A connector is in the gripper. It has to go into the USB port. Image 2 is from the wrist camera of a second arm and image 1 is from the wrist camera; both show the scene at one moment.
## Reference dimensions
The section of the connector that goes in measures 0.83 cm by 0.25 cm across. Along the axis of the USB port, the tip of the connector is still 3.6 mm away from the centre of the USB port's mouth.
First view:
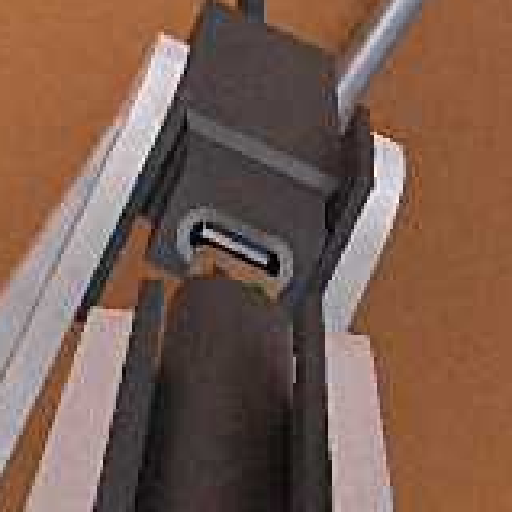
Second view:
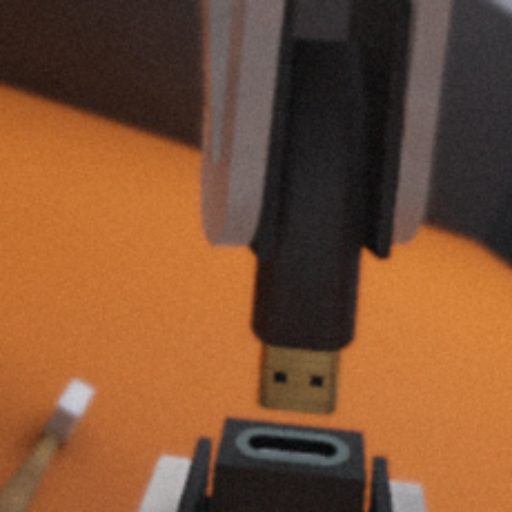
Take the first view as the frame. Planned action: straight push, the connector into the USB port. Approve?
Yes. It's lined up and straight, so slide it straight in.
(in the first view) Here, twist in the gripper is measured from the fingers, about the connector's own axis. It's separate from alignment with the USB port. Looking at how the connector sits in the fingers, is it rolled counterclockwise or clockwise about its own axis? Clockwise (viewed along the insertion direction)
Clockwise
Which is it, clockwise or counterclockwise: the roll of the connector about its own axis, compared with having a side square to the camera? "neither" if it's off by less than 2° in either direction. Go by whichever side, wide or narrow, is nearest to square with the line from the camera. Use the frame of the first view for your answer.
Clockwise
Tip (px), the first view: (234, 270)
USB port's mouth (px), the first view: (234, 251)
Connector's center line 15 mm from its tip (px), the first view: (224, 386)
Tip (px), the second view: (296, 407)
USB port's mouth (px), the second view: (292, 446)
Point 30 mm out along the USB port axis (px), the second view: (319, 143)
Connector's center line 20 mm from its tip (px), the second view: (313, 206)
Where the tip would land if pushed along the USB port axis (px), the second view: (292, 444)
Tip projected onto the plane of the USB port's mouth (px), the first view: (236, 247)
